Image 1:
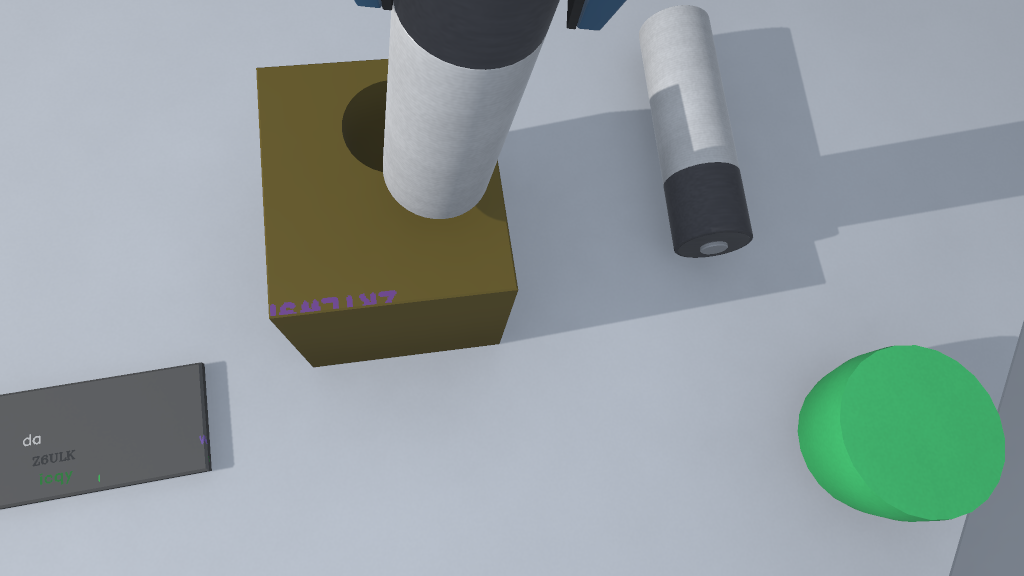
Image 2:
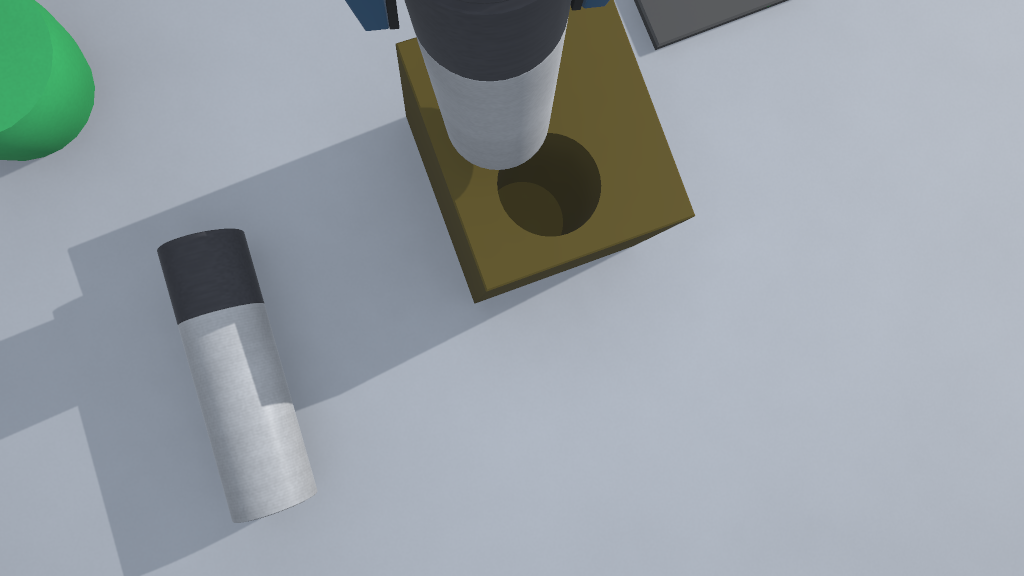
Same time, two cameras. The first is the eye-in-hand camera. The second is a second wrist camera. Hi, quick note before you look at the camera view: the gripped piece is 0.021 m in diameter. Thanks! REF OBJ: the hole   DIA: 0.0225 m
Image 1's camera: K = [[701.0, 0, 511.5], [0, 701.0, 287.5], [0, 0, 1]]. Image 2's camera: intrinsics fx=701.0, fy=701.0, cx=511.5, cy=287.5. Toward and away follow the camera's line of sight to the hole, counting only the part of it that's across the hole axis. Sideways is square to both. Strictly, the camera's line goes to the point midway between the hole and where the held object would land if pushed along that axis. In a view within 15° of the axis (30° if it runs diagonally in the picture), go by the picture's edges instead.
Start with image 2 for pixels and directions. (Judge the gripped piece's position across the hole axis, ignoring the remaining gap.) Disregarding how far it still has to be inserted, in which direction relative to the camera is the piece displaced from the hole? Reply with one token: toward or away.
away

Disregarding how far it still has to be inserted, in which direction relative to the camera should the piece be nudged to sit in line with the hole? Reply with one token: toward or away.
toward

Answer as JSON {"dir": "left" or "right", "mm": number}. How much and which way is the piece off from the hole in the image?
{"dir": "left", "mm": 15.4}

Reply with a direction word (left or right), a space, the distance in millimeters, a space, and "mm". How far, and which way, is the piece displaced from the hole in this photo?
left 15.4 mm

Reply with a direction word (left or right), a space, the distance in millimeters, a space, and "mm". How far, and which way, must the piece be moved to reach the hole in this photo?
right 15.4 mm

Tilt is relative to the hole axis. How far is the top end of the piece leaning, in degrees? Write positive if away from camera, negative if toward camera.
-3°

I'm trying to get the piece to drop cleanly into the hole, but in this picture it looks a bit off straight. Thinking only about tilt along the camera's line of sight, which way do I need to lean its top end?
Away from the camera

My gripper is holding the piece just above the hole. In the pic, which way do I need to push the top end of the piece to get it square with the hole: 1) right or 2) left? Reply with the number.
1
